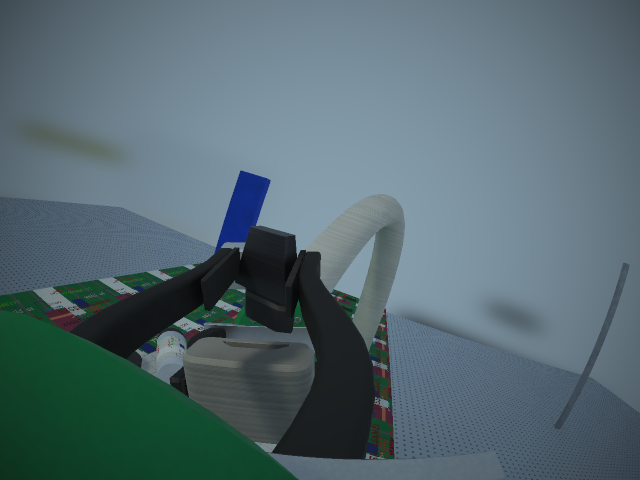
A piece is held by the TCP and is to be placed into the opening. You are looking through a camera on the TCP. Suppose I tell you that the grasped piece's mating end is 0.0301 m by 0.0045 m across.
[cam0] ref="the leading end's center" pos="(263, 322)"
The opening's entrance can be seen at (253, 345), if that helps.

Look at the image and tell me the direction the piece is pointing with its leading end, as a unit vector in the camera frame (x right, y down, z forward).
[-0.14, 0.97, 0.21]
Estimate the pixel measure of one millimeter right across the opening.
2.2
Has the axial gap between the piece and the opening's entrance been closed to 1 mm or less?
no
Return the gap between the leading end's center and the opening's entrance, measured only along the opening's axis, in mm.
11
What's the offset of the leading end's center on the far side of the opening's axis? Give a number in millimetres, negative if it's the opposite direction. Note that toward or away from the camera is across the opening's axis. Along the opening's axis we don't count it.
-1
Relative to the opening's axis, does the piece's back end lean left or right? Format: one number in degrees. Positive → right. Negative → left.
+6
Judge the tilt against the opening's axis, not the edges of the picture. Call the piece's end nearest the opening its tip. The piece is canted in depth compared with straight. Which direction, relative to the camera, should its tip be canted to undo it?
Toward the camera
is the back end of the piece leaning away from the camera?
no
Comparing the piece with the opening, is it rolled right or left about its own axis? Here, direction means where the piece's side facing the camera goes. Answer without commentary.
left
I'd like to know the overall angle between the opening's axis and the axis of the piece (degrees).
10
